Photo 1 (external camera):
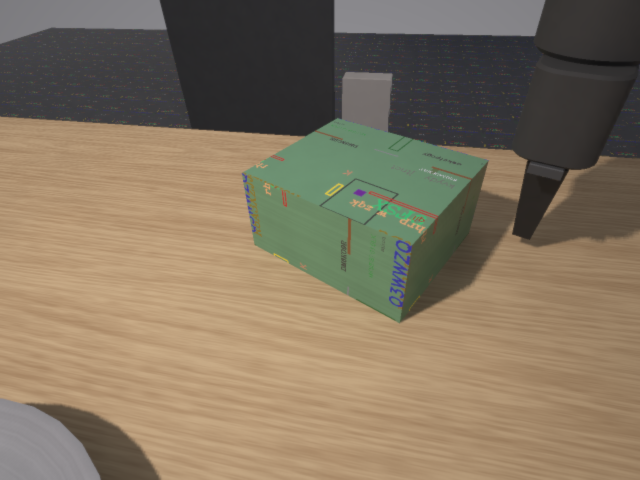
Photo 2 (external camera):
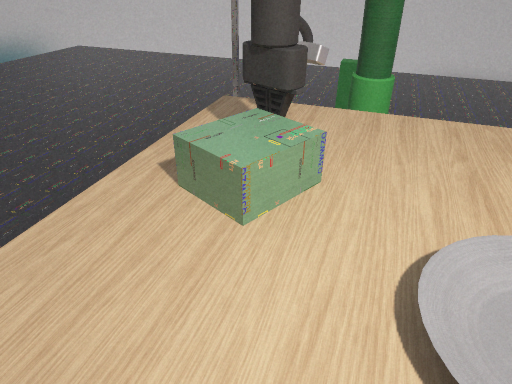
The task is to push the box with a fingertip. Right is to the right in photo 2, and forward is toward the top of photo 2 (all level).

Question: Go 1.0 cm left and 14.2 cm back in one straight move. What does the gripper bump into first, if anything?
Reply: The box
